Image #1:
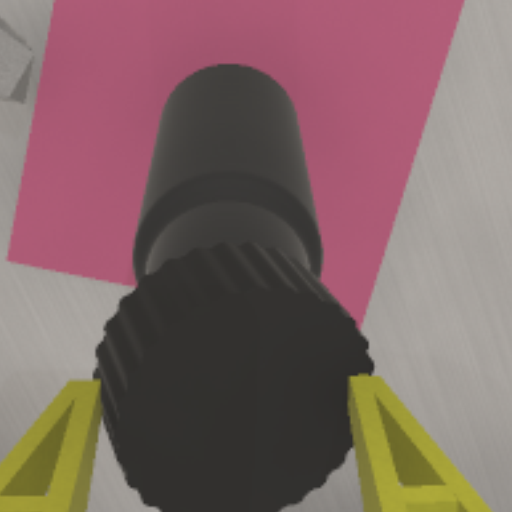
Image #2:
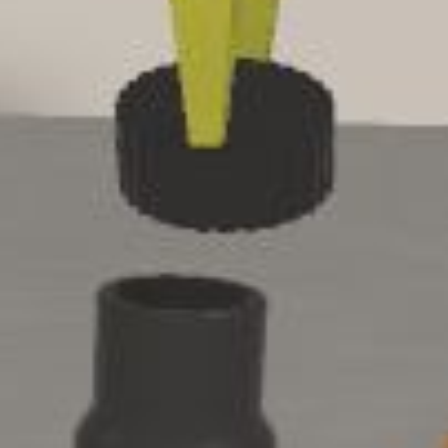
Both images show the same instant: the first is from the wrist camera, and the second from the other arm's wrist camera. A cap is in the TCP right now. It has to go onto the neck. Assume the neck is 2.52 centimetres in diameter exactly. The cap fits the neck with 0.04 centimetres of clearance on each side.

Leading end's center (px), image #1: (219, 358)
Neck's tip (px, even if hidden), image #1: (227, 329)
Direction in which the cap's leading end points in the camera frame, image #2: [-0.01, 0.82, 0.57]
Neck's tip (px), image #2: (182, 293)
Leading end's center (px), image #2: (226, 180)
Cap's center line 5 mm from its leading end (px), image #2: (225, 148)
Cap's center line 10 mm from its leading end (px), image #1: (245, 401)
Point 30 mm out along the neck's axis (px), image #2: (190, 84)
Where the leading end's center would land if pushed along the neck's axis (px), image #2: (220, 295)
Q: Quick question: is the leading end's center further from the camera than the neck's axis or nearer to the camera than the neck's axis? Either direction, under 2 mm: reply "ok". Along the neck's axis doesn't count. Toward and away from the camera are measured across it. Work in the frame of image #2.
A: ok
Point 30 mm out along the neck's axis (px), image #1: (226, 462)
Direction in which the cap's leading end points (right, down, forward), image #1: [-0.37, -0.33, 0.87]
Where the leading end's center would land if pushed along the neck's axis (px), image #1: (220, 293)
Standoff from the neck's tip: 16.8 mm
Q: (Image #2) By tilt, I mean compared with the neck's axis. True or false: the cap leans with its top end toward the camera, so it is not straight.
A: True
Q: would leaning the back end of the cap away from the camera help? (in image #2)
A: yes
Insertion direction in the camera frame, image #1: [-0.07, -0.35, 0.94]
